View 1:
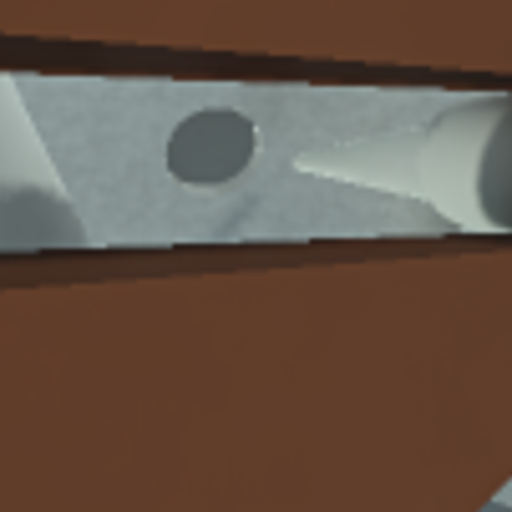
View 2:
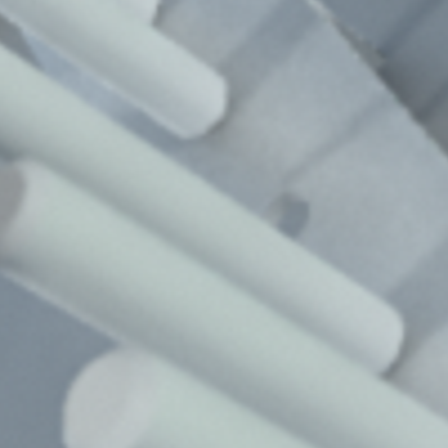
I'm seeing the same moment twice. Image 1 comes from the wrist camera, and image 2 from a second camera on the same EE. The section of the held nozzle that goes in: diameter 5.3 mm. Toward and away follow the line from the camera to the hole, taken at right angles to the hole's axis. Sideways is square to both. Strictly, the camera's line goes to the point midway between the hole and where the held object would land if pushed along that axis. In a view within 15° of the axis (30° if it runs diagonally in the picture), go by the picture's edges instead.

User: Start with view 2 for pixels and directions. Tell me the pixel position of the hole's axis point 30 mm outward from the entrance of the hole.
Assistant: (60, 67)

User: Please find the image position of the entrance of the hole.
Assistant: (284, 219)

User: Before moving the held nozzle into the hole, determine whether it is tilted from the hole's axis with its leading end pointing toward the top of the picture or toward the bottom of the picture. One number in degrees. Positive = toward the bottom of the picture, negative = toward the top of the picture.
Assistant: -19

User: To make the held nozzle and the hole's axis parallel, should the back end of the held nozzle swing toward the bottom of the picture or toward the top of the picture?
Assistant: Up

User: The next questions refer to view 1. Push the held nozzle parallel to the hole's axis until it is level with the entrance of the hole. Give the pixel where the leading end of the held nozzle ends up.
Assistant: (286, 140)

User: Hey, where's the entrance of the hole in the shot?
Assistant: (214, 152)

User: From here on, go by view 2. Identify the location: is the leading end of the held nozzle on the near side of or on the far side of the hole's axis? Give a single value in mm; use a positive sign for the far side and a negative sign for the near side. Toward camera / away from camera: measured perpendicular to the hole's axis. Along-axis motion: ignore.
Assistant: 4.3

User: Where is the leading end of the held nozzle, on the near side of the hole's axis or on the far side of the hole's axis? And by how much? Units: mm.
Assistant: Far side, 4.3 mm

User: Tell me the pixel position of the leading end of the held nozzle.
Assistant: (221, 197)

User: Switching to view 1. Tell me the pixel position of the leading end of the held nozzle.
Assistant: (300, 162)

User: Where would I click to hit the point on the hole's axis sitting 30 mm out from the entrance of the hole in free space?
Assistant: (321, 323)

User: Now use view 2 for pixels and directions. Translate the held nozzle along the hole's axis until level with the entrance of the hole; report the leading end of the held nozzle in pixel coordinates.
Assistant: (250, 216)

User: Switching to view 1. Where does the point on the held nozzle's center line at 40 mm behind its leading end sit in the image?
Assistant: (483, 162)
